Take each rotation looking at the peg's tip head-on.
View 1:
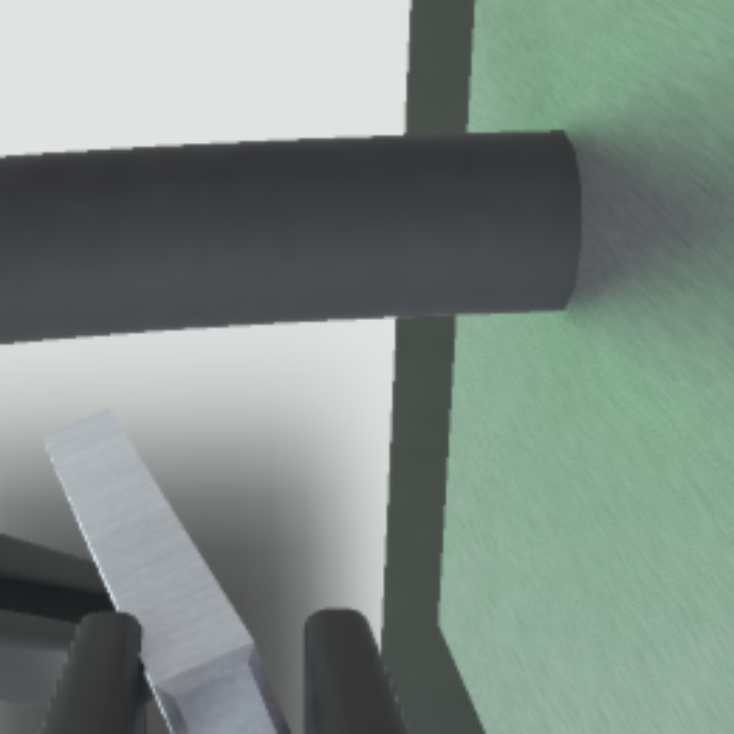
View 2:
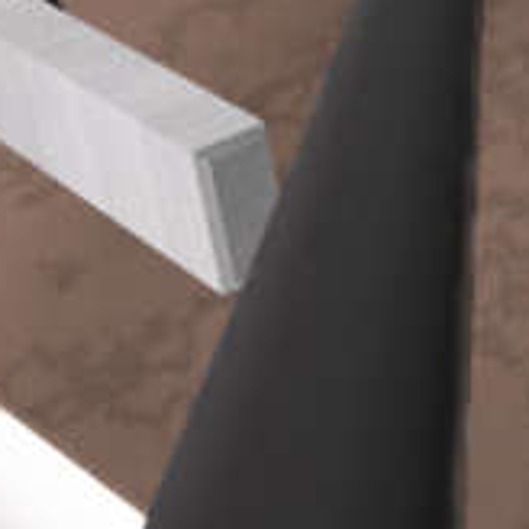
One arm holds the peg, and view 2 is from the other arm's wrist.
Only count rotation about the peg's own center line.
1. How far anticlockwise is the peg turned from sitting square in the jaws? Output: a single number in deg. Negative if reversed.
-20
